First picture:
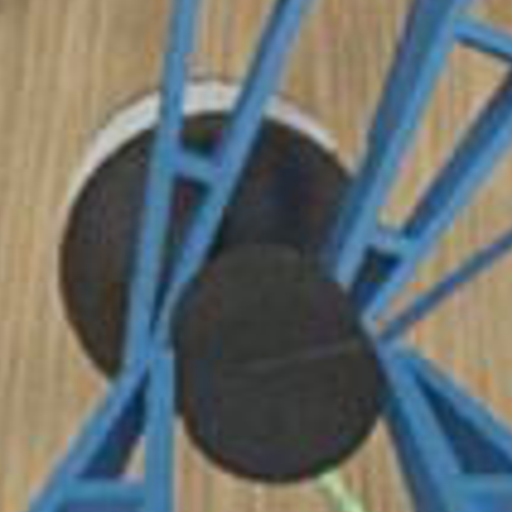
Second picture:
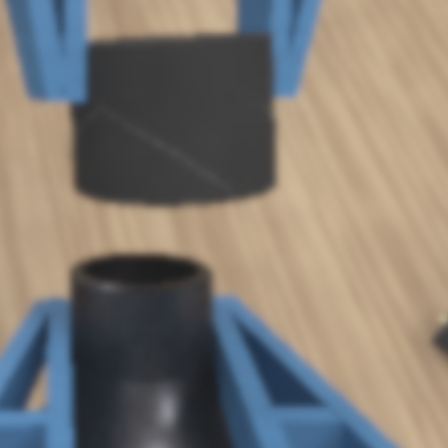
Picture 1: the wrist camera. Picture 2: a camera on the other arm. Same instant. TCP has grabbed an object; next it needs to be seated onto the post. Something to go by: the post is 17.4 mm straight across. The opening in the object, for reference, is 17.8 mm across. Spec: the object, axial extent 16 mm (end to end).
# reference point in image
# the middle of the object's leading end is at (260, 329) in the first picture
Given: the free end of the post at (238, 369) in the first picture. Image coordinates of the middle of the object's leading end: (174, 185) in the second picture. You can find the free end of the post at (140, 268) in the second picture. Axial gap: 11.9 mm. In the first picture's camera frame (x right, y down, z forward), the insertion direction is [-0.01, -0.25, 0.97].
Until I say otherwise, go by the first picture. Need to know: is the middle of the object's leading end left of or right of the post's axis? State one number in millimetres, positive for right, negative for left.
3.7
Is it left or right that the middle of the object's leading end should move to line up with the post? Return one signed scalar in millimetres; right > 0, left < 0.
-3.7
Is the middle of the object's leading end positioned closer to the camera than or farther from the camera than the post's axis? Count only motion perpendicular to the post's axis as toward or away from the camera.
Closer
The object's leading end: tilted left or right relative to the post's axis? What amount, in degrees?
Left, 2°
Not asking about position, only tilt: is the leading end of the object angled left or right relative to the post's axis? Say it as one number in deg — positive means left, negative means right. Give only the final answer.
2
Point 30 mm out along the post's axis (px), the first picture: (262, 499)
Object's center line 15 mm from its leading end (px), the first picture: (280, 389)
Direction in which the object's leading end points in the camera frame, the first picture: [-0.04, -0.25, 0.97]
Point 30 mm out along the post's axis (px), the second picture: (137, 18)
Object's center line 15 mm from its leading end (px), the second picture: (168, 47)
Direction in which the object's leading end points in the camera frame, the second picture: [0.05, 1.00, 0.08]
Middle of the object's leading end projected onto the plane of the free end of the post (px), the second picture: (175, 294)
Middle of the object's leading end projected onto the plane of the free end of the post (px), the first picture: (250, 290)
